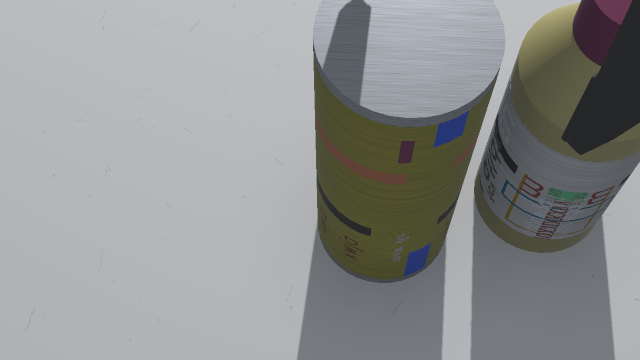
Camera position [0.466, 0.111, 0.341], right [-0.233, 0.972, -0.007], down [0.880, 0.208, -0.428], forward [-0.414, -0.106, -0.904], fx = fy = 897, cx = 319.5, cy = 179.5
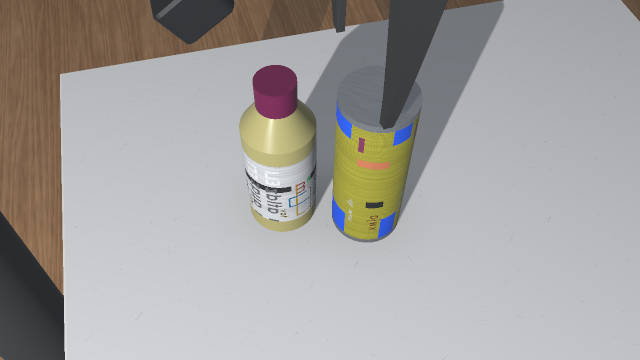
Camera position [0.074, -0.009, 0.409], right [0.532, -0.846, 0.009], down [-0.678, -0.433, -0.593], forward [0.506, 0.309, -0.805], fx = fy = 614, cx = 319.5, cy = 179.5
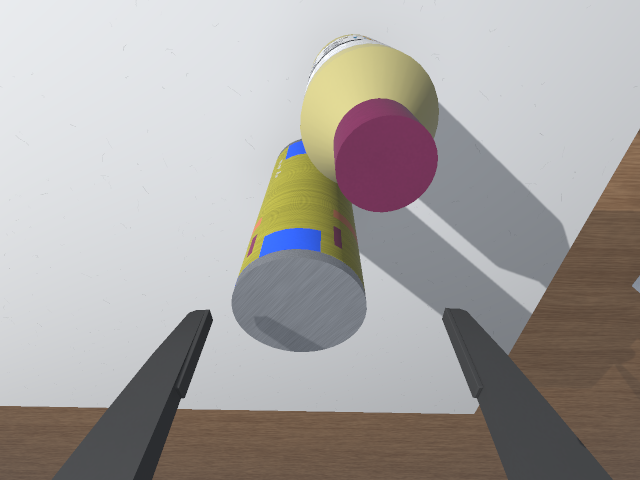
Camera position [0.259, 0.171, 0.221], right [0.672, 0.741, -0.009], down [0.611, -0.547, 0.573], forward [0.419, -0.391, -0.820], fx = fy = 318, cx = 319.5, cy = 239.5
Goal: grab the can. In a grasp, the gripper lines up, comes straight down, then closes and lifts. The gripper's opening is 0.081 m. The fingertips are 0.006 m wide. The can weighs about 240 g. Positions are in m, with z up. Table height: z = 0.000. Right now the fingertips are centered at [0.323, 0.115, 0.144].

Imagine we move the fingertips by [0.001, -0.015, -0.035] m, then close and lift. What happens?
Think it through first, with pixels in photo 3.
Open fingertips: [214, 272] and [390, 271]
Their height above the table: 0.109 m
Way in: clear.
The fingers overlap it by 0.025 m from their tips.
Width at the pads: 0.052 m
Once gripped, the pads press on it head-on.
Weight: about 240 g
Center of mass: [306, 221], 0.001 m horizontally from the middle of where it's gripped
The pads can hold that.
Answer: It's held firmly, and lifts cleanly.
